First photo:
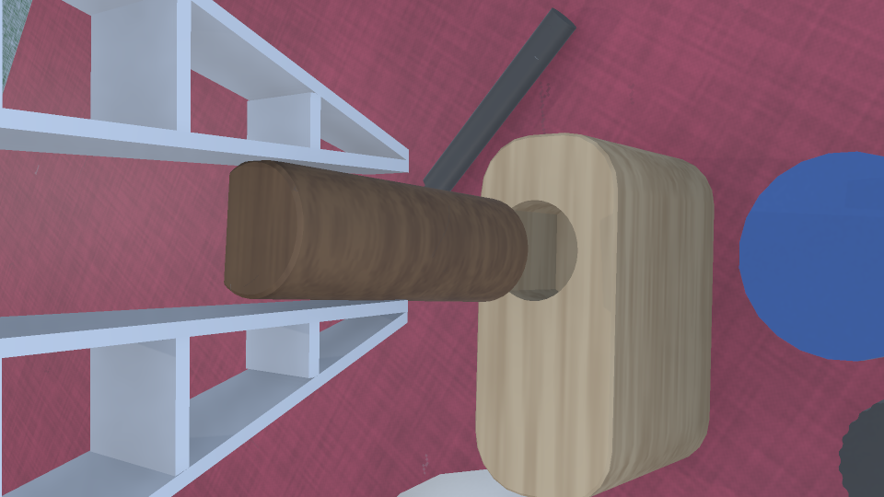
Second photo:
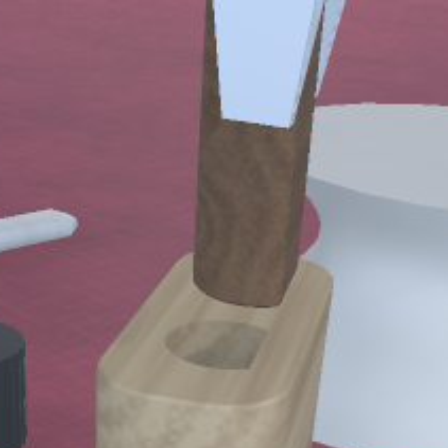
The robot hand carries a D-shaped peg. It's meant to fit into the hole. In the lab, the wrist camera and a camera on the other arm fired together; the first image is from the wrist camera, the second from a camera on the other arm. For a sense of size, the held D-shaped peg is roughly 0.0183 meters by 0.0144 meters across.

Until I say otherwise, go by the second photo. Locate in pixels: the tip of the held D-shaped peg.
(254, 283)

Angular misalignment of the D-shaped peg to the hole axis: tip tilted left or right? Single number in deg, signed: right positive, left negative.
0.7

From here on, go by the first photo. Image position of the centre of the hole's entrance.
(533, 250)

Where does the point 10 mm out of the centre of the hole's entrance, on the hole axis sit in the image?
(502, 249)

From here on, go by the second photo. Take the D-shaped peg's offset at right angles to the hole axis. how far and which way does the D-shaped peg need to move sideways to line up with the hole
4 mm left

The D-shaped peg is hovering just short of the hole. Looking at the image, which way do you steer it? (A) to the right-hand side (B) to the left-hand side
B

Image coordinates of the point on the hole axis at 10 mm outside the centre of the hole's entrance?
(230, 281)

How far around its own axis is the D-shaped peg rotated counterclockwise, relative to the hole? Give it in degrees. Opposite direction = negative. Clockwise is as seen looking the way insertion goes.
0.0

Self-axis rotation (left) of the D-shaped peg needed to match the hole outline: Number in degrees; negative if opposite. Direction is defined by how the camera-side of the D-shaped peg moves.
0.0

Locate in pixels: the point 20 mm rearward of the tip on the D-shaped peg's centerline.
(265, 146)

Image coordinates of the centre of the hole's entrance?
(225, 343)

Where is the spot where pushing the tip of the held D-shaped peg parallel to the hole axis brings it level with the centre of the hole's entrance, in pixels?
(248, 347)

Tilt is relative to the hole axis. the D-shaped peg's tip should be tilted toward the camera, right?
yes

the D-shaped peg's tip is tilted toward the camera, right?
no

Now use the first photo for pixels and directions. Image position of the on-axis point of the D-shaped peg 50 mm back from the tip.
(272, 230)

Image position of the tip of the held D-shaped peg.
(485, 250)

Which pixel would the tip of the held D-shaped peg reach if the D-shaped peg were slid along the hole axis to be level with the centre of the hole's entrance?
(516, 251)

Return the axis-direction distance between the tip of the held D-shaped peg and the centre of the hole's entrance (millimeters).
10 mm
